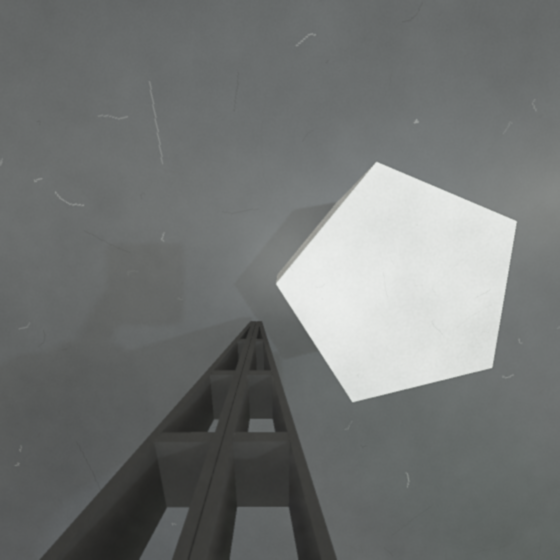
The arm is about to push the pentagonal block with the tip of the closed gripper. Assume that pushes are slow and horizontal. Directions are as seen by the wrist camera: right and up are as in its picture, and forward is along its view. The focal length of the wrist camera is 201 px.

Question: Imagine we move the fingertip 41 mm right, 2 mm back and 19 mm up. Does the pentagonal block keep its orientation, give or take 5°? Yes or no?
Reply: Yes

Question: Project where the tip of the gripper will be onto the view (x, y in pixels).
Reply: (335, 295)

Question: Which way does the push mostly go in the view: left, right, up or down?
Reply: right

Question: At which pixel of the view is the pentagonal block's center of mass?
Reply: (372, 283)

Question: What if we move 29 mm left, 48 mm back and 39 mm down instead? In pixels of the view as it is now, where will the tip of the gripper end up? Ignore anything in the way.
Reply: (133, 516)
